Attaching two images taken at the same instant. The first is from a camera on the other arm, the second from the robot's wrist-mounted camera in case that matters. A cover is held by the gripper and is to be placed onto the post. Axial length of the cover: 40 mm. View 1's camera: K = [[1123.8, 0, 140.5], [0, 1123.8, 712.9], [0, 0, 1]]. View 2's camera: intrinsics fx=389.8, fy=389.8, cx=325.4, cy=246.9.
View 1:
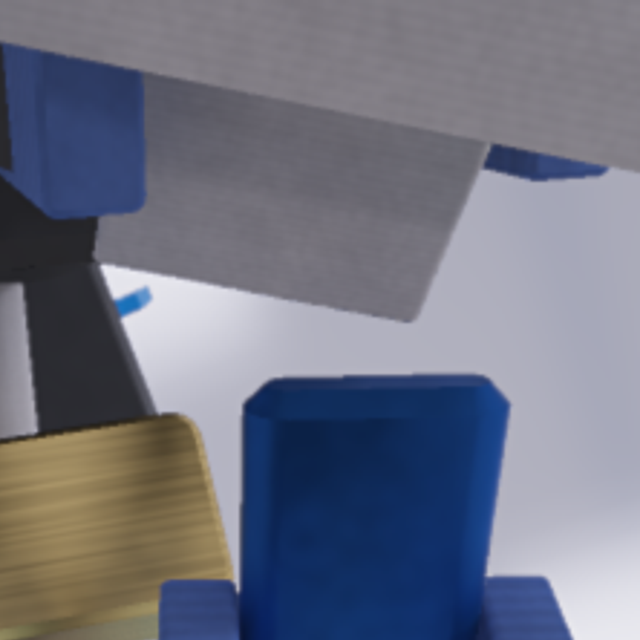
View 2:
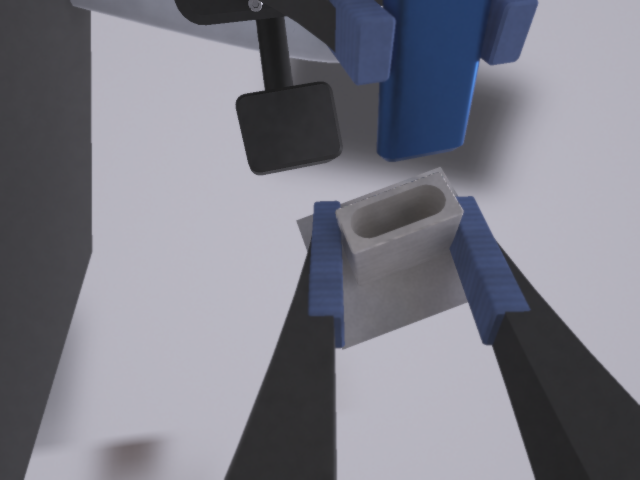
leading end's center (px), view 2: (397, 210)
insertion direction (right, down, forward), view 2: [-0.05, -0.76, -0.65]
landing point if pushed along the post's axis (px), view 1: (255, 351)
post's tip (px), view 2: (419, 153)
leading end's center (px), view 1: (258, 252)
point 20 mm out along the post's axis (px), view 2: (410, 230)
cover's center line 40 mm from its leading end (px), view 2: (394, 281)
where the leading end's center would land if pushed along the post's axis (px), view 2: (400, 180)
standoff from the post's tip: 6.9 mm
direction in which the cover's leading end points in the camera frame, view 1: [-0.16, 0.57, 0.81]
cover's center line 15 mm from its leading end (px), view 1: (318, 29)
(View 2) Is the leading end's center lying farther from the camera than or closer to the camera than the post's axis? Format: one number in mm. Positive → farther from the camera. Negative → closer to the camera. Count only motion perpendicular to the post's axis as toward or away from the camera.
-10.9
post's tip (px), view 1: (376, 381)
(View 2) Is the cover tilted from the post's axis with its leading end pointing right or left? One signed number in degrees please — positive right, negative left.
0
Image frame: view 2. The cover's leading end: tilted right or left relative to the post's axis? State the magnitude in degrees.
0°
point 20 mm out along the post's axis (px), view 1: (404, 39)
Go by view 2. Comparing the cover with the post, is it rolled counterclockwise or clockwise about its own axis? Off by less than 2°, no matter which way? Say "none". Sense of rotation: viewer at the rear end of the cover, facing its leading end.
none
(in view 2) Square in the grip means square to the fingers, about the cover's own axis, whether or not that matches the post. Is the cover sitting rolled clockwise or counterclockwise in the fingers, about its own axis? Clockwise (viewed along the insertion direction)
clockwise
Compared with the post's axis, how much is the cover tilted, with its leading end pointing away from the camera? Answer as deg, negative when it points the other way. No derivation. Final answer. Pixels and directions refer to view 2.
-24
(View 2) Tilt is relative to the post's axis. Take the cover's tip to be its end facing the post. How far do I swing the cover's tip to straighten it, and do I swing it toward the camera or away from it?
24°, away from the camera
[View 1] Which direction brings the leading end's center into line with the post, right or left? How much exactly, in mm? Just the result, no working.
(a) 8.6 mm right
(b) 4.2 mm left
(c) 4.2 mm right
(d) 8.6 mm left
a
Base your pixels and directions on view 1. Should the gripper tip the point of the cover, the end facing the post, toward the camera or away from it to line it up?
Toward the camera
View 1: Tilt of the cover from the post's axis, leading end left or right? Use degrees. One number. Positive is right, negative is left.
-14
